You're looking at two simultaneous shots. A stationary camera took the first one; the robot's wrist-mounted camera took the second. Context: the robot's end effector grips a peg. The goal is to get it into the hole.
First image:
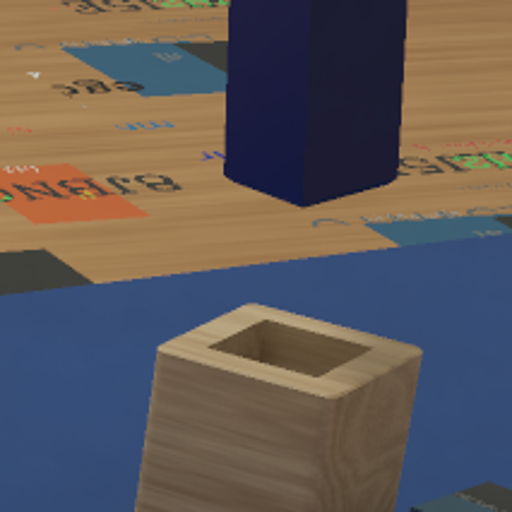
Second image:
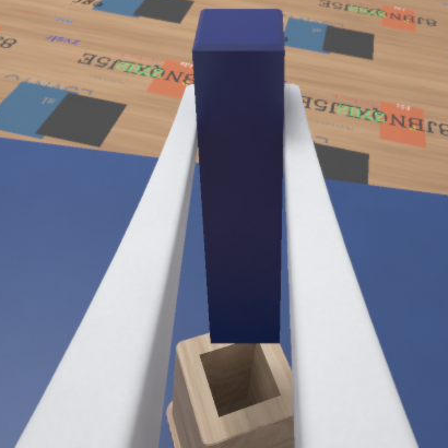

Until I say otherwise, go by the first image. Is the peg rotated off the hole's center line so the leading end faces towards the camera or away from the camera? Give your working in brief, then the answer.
If it were straight, the peg would be seen about 74° from end-on
It's seen about 71° from end-on
Its top leans 74 - 71 = 3° towards the camera, so its leading end points away from the camera
Answer: Away
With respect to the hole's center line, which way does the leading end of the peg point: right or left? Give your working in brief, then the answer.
Leading end at [309, 183]
20 mm back along its center line: [314, 68]
If it were straight, that would be at [328, 67]
The difference has a component of 13.1 px left
At about 6.13 px/mm, that's 13.1 / 6.13 = 2.1 mm
Its top leans asin(2.1 / 20) = 6° that way, so its leading end points right
Answer: Right
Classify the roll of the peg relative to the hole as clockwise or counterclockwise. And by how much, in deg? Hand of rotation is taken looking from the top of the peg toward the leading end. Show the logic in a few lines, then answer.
Across its leading end, its midline runs from [267, 195] to [351, 172]
Matched to the hole, that would run from [284, 199] to [335, 168]
So it's rolled about 22° clockwise
Answer: Clockwise, 22 deg
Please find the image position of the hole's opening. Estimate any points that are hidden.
[290, 347]
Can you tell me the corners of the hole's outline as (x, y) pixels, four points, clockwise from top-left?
[206, 347], [265, 319], [374, 348], [317, 378]
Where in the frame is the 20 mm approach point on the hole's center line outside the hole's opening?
[308, 236]
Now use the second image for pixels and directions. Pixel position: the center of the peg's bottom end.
[246, 315]
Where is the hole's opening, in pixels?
[239, 374]
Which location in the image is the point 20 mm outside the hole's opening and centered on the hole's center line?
[244, 337]
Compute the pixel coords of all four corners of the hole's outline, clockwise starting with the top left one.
[199, 354], [257, 336], [280, 395], [218, 417]
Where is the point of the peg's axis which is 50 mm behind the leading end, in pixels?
[243, 191]
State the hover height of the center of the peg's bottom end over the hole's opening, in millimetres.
29.1 mm
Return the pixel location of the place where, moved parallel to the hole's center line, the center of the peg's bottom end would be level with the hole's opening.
[237, 371]
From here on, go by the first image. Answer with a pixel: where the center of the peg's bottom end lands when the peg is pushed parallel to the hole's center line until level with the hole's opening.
[284, 346]
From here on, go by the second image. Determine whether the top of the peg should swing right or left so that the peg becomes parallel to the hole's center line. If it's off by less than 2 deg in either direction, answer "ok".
Right
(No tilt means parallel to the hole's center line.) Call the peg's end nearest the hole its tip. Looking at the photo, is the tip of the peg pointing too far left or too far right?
It's pointing too far right.
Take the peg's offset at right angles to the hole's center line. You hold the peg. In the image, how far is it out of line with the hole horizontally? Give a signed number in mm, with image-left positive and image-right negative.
+0.7 mm
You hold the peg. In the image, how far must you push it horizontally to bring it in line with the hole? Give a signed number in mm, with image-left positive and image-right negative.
-0.7 mm
